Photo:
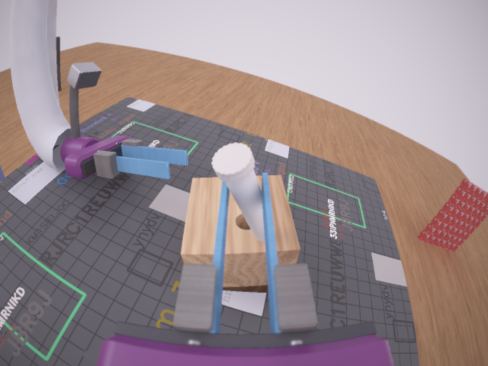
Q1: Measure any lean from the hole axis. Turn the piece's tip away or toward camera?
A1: toward

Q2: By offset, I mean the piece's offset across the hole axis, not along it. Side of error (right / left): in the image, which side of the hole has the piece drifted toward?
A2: Right

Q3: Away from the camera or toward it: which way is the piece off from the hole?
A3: toward

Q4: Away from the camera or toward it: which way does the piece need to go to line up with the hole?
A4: away

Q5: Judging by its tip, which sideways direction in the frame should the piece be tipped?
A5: Left

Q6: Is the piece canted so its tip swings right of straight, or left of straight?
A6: Right

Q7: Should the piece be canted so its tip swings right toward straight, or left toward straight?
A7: Left
